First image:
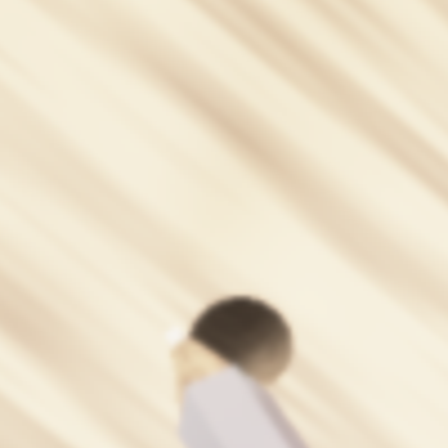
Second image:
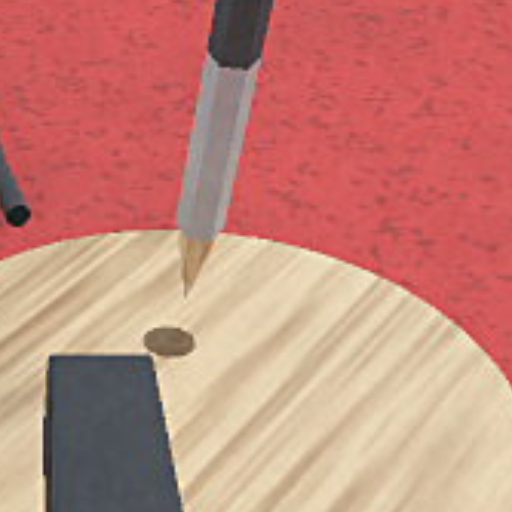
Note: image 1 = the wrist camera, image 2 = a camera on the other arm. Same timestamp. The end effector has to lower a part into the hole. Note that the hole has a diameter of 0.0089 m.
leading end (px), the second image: [185, 296]

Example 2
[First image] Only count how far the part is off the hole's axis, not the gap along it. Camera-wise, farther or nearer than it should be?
Nearer

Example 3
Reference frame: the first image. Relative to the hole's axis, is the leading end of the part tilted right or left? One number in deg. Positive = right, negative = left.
-15
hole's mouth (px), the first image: [240, 345]
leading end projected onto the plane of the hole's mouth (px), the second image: [182, 322]
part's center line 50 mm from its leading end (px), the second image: [229, 73]
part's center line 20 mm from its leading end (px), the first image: [231, 424]
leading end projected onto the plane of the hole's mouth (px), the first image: [176, 307]
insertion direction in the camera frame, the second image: [0.01, 0.85, 0.53]
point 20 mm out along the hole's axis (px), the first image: [233, 443]
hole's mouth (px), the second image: [168, 341]

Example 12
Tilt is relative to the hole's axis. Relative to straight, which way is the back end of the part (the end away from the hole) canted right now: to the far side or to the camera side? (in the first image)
Camera side

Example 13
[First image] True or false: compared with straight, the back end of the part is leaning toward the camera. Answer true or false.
true
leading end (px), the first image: [172, 332]
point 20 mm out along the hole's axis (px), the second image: [176, 241]

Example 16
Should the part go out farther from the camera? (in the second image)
No

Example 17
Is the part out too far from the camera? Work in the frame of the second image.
Yes
